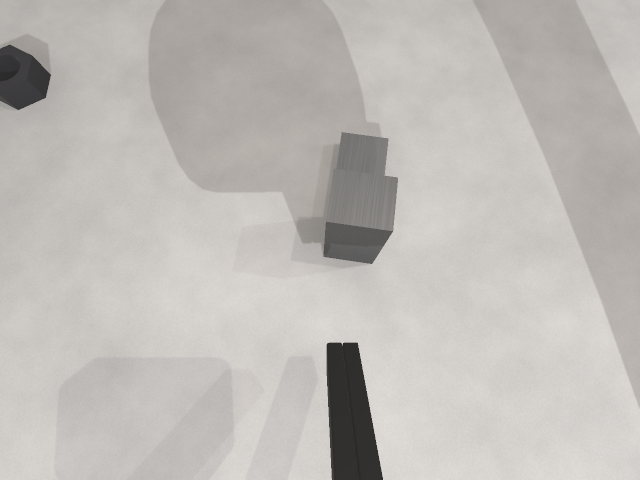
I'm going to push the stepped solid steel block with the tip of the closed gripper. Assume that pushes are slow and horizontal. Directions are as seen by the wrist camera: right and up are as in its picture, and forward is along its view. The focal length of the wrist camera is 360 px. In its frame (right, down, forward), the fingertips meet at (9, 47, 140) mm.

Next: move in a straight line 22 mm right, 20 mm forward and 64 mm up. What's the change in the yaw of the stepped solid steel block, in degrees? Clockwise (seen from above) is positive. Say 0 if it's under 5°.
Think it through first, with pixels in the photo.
The push goes from (342, 359) to (387, 200).
In the photo, it goes mostly up.
The center of mass is at (356, 207). Projected to the push's height, it's at (364, 180).
The push's line passes right of the center of mass.
Pushing up, right of the center of mass, turns it counterclockwise.
Answer: -18
